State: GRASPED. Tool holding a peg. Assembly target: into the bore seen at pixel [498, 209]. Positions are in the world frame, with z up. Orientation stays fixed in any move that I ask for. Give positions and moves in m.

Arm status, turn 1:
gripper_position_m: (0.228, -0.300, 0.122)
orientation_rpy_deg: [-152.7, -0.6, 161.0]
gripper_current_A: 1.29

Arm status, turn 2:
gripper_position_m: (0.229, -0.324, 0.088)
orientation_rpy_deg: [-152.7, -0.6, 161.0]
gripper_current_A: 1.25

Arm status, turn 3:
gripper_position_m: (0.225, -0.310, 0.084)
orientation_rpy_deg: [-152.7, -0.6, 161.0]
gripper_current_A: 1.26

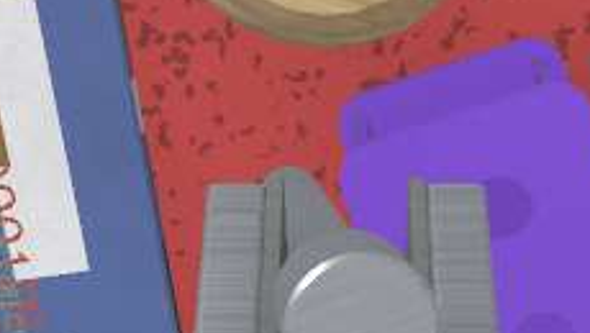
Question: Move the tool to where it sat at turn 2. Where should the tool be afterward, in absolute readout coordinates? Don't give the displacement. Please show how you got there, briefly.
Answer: Now at (0.225, -0.310, 0.084)
Move by (0.004, -0.014, 0.004)
x: 0.225 + 0.004 = 0.229
y: -0.310 - 0.014 = -0.324
z: 0.084 + 0.004 = 0.088
Answer: (0.229, -0.324, 0.088)

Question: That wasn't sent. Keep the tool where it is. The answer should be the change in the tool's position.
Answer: (0.000, 0.000, 0.000)
